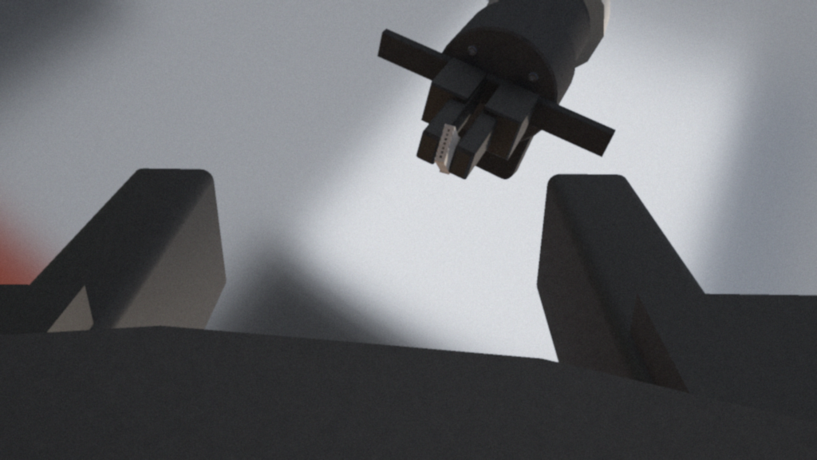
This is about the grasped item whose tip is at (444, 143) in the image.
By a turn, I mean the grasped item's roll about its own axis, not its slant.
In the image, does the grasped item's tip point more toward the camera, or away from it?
toward
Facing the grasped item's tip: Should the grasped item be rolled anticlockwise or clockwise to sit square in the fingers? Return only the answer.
clockwise
